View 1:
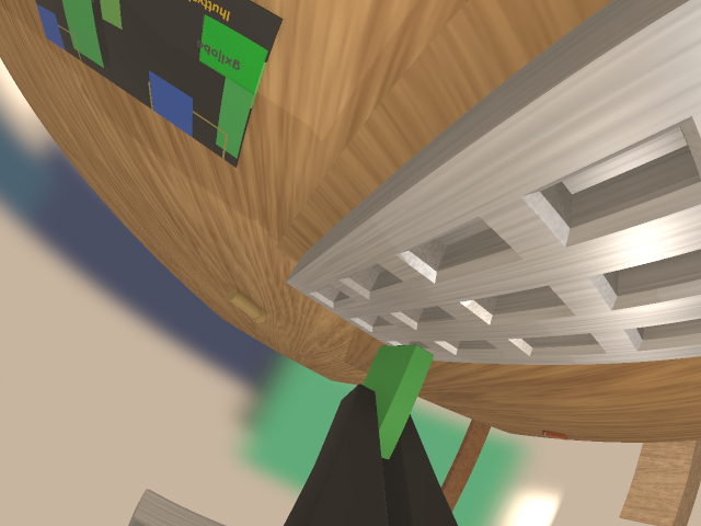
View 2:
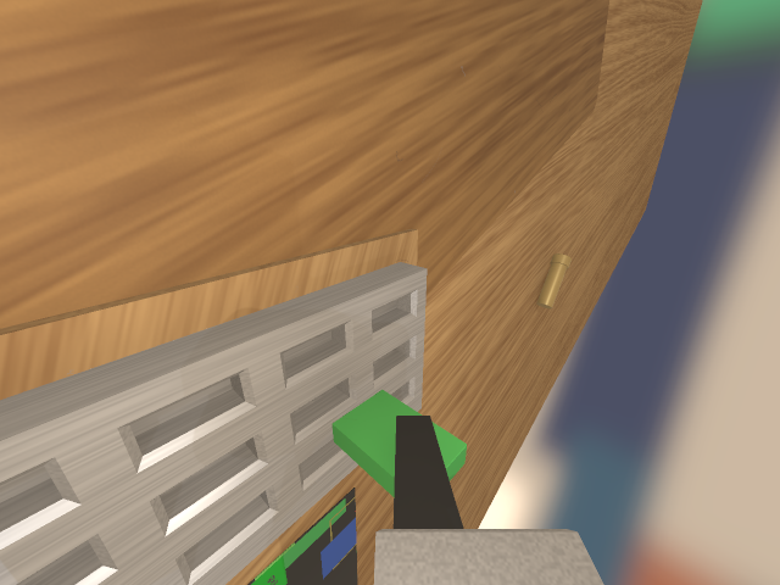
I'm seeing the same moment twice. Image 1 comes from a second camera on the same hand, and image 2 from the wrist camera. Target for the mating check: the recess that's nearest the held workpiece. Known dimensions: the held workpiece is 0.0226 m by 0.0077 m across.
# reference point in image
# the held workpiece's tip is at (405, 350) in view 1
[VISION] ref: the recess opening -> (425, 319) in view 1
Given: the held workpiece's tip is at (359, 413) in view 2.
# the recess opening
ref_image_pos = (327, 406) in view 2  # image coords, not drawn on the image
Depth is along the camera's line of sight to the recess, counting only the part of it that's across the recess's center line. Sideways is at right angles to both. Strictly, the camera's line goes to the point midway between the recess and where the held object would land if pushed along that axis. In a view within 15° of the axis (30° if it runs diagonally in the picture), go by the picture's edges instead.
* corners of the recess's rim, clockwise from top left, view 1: (396, 315), (438, 309), (459, 324), (415, 327)
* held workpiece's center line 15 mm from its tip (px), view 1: (388, 390)
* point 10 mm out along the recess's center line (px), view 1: (414, 346)
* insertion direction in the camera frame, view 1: [0.44, -0.81, 0.38]
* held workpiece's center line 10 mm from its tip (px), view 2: (379, 429)
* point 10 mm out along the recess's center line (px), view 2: (345, 420)
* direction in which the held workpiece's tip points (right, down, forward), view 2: [-0.72, -0.26, 0.64]
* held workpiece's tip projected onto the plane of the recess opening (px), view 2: (337, 398)
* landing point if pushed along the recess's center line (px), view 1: (418, 321)
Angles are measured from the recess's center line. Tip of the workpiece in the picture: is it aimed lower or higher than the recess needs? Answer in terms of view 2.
higher
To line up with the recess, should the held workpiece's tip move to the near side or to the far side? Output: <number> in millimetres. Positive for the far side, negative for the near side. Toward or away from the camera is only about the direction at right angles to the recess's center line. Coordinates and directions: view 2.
-2
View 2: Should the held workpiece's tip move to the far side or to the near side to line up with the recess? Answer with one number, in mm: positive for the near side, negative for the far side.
2
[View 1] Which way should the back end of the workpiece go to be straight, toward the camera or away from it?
Away from the camera, by 2°.
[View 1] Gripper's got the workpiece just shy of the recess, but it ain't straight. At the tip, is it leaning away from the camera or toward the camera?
Away
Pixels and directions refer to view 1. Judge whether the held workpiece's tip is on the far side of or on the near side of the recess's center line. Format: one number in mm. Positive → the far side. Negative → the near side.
4
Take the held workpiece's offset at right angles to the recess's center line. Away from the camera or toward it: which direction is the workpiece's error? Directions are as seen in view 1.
Away from the camera.
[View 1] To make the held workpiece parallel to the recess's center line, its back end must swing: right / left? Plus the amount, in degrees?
1° left
